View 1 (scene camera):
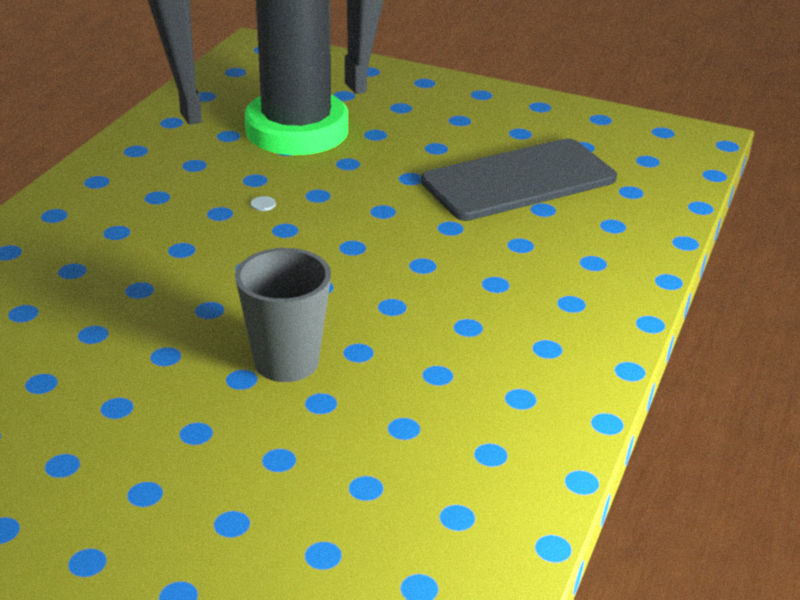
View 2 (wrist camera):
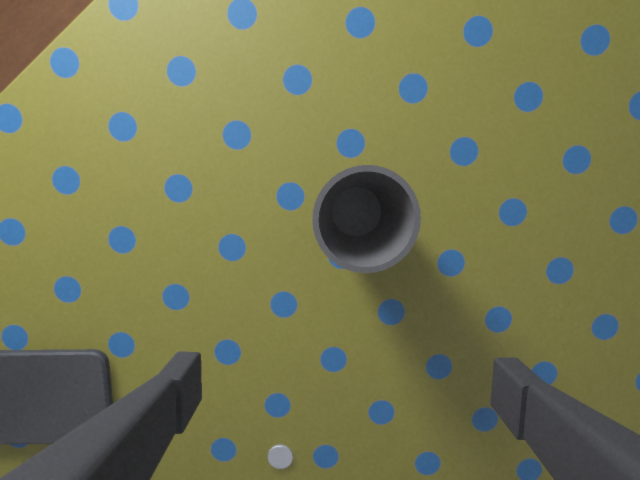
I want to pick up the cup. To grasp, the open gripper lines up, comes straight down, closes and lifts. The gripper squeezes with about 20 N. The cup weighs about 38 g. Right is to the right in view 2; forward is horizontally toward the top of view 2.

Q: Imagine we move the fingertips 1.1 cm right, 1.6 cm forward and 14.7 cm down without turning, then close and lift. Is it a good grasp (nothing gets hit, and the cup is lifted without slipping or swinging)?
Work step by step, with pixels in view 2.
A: Open fingertips: (278, 255) and (421, 258)
Their height above the table: 1.9 cm
Way in: clear.
The fingers overlap it by 5.2 cm from their tips.
They meet a corner or a slope.
That's too steep for friction to hold.
Answer: No
